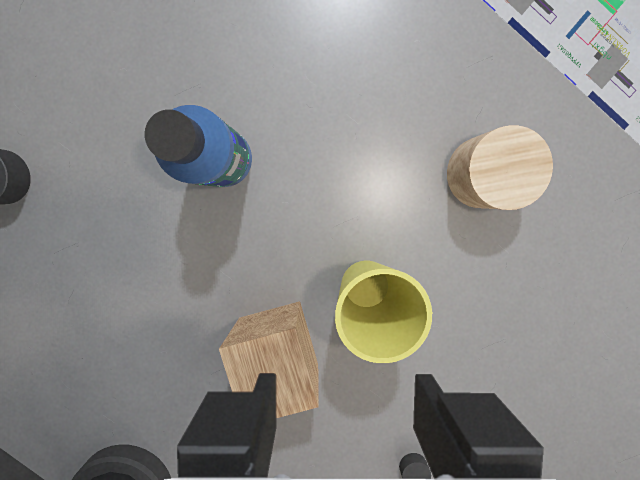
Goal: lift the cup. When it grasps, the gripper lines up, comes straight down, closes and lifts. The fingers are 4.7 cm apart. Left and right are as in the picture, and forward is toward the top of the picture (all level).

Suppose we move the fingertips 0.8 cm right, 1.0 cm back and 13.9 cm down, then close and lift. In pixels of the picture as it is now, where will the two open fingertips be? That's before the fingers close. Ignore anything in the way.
[309, 311] and [376, 312]

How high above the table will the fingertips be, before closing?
7.5 cm

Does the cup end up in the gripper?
Yes
